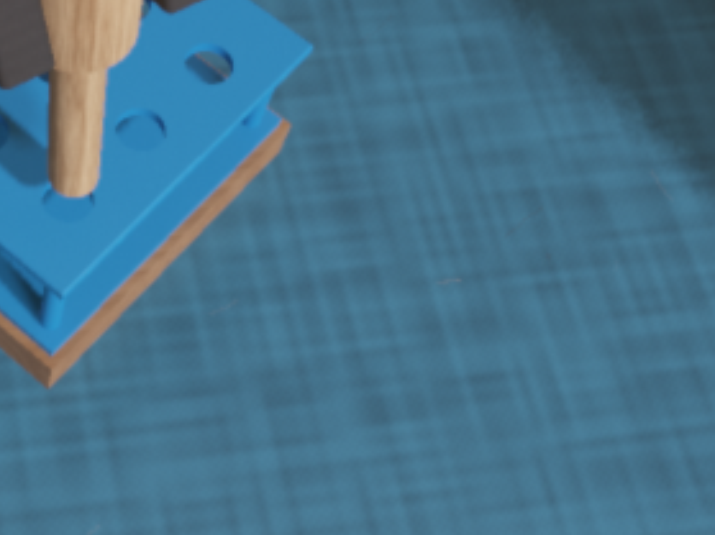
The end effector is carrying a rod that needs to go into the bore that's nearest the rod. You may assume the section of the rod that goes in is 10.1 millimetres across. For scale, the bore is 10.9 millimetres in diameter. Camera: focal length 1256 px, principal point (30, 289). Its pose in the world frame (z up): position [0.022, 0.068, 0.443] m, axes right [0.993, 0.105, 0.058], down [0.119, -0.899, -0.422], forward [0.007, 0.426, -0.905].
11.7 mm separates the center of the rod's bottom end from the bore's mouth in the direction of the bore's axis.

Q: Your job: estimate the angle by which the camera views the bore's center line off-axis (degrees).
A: 29.5°
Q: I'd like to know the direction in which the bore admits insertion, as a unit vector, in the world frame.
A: [0.00, 0.00, -1.00]
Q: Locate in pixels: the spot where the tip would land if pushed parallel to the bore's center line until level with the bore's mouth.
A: (68, 203)
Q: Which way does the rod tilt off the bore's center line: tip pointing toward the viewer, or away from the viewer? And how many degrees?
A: Away, 2.8°
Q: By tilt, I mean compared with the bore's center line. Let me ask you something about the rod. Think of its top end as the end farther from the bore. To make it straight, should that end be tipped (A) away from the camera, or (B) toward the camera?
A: A
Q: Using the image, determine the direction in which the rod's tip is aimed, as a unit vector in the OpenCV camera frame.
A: [0.01, 0.39, 0.92]
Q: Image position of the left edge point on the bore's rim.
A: (42, 195)
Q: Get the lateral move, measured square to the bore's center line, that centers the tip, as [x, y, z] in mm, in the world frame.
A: [-0.2, 0.9, 0.0]
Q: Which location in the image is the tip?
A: (73, 174)
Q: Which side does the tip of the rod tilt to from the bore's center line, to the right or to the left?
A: Right
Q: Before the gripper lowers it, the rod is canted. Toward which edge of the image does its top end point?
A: Left
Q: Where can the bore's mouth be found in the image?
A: (67, 199)
